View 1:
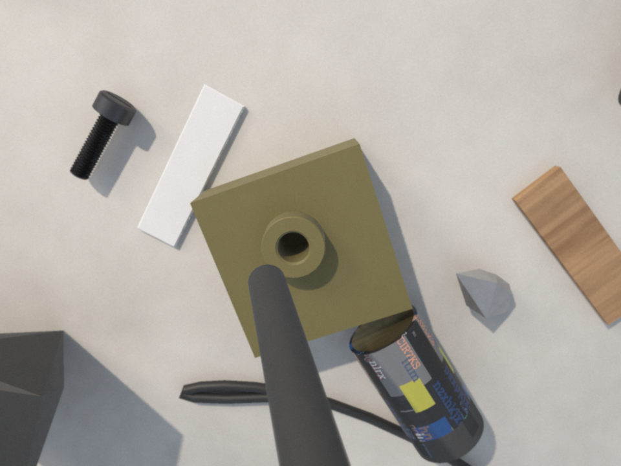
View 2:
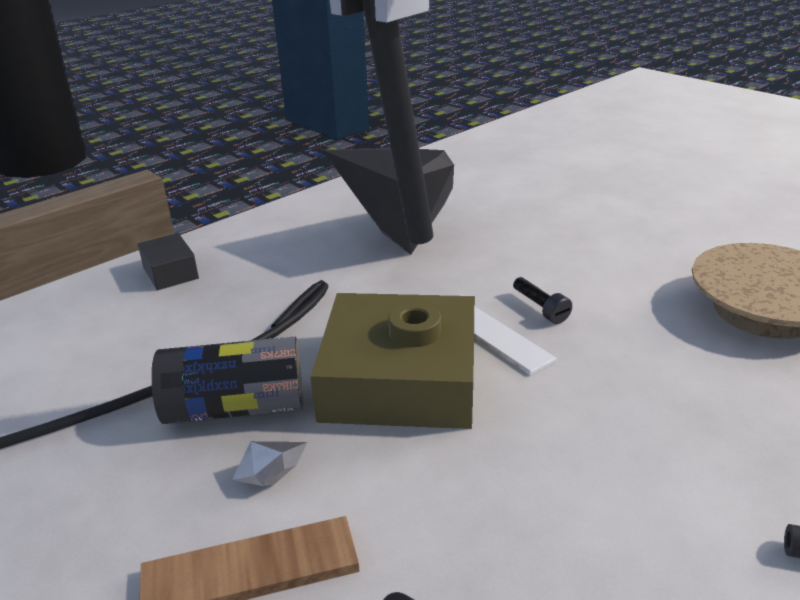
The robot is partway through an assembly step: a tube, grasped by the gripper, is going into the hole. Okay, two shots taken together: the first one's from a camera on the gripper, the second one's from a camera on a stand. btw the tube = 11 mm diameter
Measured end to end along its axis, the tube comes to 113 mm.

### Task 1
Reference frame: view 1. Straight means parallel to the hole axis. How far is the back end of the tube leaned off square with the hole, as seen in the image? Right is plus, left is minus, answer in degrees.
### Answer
12°
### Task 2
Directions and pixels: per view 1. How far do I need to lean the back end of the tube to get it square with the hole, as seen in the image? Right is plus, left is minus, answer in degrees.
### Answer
-12°
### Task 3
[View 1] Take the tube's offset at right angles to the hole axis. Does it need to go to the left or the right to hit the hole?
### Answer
right
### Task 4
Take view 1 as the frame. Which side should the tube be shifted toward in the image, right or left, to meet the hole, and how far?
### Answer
Right, 6 mm
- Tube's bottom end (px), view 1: (266, 281)
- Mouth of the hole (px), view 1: (293, 248)
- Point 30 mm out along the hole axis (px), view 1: (288, 276)
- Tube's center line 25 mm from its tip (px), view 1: (277, 322)
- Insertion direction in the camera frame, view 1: [0.01, -0.26, 0.97]
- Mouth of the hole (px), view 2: (414, 315)
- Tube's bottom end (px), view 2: (420, 236)
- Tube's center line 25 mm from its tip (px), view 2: (412, 187)
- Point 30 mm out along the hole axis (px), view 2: (413, 257)
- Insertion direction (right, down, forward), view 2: [0.03, 0.84, 0.53]
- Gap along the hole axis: 38 mm
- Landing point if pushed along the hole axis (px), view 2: (422, 309)
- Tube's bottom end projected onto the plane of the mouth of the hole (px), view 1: (276, 245)
